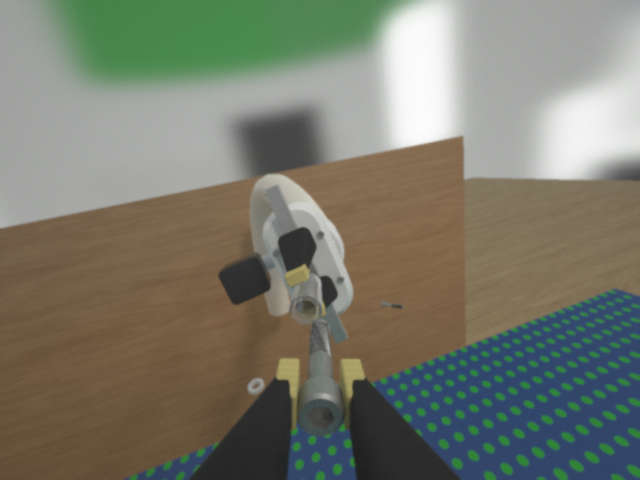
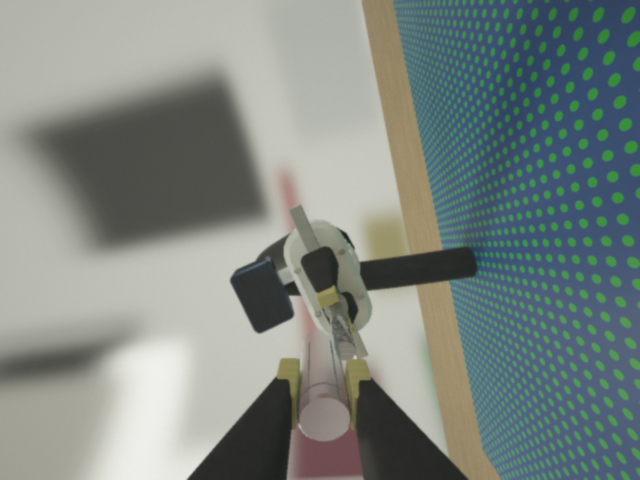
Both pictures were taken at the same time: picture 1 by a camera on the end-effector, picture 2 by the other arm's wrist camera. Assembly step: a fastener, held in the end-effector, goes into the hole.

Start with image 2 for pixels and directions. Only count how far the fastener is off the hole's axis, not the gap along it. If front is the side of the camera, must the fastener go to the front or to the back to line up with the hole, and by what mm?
To the front, 3.9 mm.

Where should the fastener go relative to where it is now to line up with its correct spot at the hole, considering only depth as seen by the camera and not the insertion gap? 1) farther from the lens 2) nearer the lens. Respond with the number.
2
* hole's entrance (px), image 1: (305, 310)
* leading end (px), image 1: (320, 328)
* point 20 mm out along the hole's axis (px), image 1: (302, 336)
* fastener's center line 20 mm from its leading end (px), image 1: (320, 358)
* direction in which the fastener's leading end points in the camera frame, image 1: [0.00, -0.17, 0.99]
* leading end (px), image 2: (346, 351)
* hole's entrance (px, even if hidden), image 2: (320, 346)
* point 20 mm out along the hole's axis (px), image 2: (318, 320)
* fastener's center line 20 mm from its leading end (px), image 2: (339, 324)
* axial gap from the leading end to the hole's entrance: 0.2 mm
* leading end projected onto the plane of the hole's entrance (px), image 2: (346, 351)
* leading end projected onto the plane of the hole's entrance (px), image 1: (320, 327)
